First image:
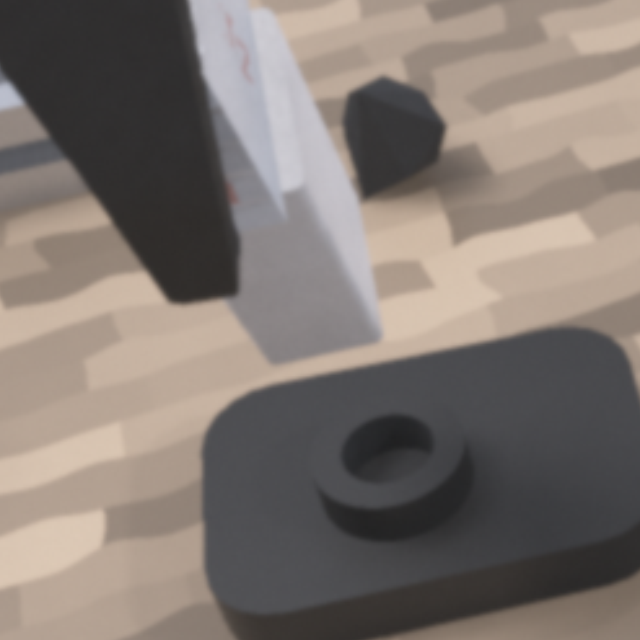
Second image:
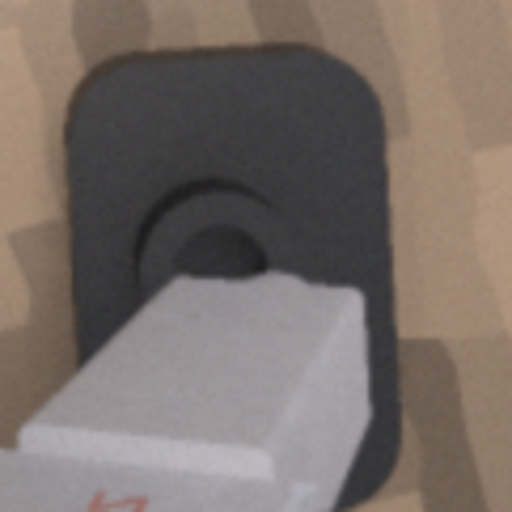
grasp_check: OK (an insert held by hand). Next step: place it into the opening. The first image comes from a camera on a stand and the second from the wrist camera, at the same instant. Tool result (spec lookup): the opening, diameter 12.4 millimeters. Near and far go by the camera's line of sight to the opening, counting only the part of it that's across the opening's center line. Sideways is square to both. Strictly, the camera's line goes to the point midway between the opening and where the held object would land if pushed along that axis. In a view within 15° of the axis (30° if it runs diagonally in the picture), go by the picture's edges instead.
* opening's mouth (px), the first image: (387, 448)
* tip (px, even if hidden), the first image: (325, 299)
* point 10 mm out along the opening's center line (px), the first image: (372, 397)
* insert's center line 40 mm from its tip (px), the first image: (240, 151)
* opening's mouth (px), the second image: (221, 273)
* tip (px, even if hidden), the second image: (281, 328)
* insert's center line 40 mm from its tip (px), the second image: (178, 479)
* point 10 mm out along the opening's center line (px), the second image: (236, 299)
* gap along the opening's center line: 26.7 mm
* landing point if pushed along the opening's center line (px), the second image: (234, 255)
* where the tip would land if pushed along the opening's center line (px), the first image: (370, 441)
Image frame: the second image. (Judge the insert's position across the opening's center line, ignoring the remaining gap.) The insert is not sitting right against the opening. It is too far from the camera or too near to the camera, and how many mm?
Too near to the camera, by 1.0 mm.
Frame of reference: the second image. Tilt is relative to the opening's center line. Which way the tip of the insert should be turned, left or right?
It should be turned to the left.
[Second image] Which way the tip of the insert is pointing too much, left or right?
It points too much to the right.
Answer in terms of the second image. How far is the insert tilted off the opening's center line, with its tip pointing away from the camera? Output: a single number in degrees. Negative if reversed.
+14
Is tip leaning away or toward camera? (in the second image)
away
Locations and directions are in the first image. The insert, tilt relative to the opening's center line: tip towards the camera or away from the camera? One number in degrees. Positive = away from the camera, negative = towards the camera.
+24
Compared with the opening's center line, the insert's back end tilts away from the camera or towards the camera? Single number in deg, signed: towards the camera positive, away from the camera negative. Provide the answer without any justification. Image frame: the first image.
+24
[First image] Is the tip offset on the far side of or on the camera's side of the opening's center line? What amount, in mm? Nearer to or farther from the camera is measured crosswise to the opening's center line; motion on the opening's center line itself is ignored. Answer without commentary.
far side, 2.1 mm
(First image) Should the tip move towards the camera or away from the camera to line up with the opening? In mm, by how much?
towards, 2.1 mm
